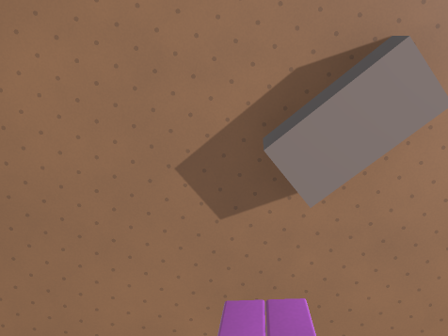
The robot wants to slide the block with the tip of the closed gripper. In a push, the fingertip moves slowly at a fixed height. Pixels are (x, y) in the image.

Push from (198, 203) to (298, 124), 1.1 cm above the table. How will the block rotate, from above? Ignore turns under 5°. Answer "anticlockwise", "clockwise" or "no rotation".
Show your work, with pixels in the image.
In the image, it goes mostly right.
The center of mass is at (351, 122).
The push's line passes above the center of mass.
Pushing right, above the center of mass, turns it clockwise.
Answer: clockwise
